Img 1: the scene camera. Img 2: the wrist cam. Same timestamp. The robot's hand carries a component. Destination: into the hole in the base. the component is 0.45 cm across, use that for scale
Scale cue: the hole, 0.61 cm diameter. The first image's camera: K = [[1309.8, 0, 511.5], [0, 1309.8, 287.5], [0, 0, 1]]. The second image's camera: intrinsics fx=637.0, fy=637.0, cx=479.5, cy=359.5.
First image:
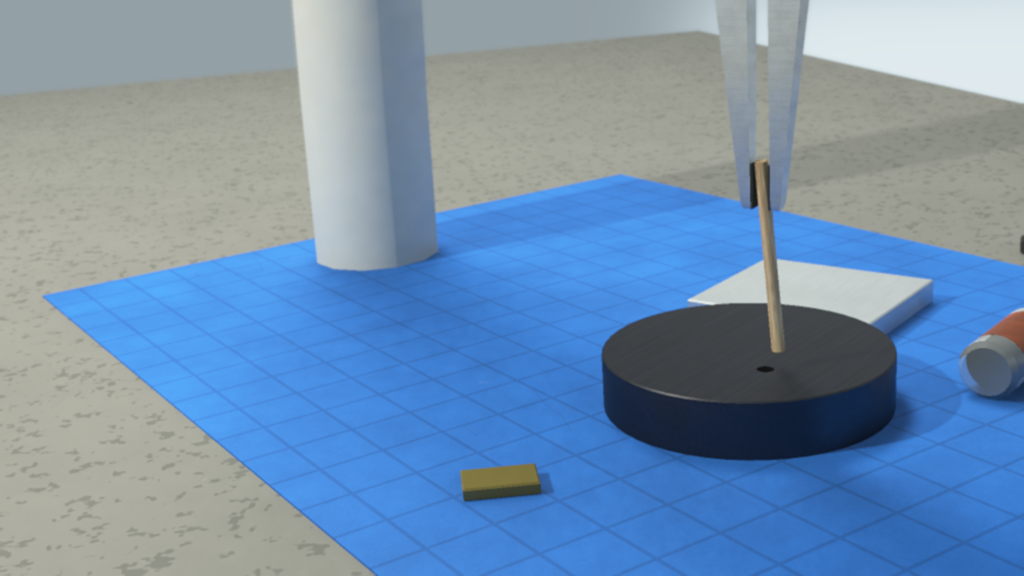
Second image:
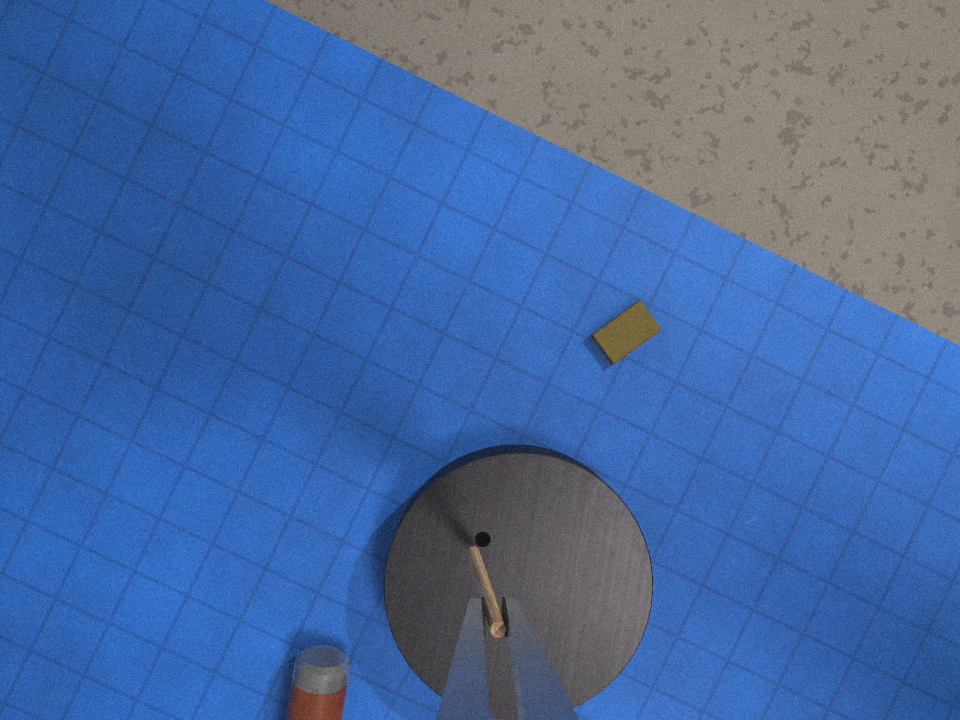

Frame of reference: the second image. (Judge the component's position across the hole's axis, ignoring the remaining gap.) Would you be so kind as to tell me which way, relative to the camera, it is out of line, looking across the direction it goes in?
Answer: Away from the camera
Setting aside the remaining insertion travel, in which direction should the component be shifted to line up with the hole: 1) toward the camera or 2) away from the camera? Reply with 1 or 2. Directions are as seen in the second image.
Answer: 1
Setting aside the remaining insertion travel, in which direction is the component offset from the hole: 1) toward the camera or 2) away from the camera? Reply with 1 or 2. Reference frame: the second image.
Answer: 2
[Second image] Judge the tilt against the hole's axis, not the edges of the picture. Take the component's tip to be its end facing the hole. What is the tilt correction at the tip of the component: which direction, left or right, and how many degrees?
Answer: Right, 5°
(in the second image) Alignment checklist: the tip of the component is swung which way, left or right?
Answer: left
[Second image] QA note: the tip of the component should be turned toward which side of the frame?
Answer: Right
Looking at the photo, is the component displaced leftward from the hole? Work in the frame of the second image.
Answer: Yes
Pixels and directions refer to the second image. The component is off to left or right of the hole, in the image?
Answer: Left
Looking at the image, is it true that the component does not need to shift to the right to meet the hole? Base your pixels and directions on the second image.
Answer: No
